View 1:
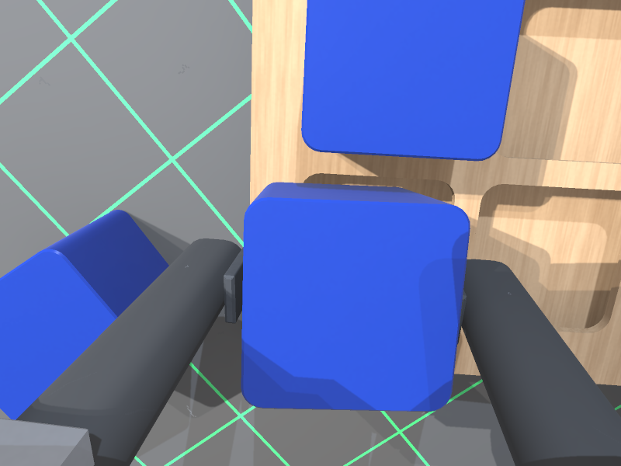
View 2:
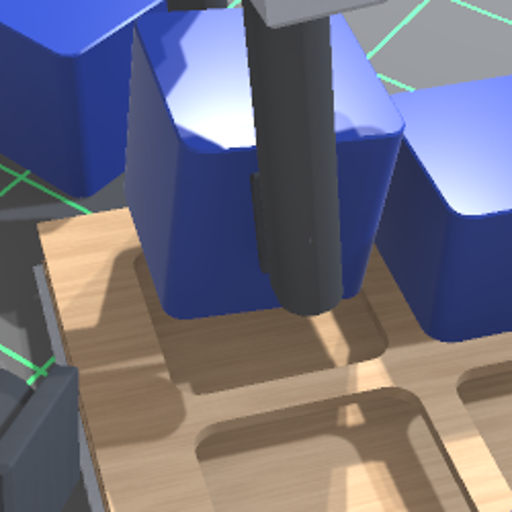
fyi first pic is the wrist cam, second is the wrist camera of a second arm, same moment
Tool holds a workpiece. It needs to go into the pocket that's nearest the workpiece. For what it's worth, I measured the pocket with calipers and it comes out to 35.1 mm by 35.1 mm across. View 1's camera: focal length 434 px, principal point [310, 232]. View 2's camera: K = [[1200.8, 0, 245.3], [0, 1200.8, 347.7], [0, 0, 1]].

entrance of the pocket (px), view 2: [257, 301]
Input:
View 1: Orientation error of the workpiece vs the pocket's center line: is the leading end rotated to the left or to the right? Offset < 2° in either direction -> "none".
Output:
left
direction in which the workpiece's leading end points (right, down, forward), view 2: [-0.12, 0.66, 0.74]
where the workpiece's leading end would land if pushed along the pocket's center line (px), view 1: [333, 249]
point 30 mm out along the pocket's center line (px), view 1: [388, 306]
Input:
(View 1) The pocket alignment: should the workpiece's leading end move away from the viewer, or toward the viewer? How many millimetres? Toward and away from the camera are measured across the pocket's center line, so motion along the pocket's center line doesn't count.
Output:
away, 1.6 mm
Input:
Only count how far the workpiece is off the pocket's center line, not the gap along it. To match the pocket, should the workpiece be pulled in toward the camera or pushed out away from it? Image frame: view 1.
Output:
Pushed out
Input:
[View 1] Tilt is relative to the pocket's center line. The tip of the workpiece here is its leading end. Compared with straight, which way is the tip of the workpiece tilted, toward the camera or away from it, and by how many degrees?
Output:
Away from the camera, 4°
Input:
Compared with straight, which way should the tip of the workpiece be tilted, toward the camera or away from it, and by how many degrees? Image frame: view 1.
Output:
Toward the camera, 4°
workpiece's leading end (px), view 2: [239, 238]
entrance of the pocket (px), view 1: [371, 250]
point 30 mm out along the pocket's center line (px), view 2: [260, 149]
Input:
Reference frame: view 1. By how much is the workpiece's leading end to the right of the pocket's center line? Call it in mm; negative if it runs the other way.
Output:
-8.9
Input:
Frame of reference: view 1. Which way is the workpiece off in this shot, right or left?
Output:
It's off to the left.
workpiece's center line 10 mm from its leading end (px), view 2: [247, 192]
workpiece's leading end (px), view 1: [333, 258]
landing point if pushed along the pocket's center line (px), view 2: [239, 265]
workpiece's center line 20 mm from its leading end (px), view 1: [343, 285]
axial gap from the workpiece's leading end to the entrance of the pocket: 5.9 mm
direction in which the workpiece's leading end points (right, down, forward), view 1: [-0.03, -0.18, 0.98]
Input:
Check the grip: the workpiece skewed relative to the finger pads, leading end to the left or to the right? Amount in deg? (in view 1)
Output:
left, 8°
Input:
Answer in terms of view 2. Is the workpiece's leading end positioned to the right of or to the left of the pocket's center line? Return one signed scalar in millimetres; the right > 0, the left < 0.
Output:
-2.9
